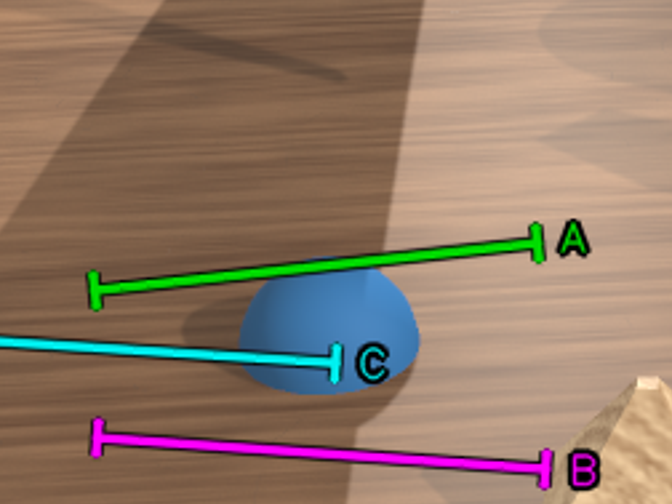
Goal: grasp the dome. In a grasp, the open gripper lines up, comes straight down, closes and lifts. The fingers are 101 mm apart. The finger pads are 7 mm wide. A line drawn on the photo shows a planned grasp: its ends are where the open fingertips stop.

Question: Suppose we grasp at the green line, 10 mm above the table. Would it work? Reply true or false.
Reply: false
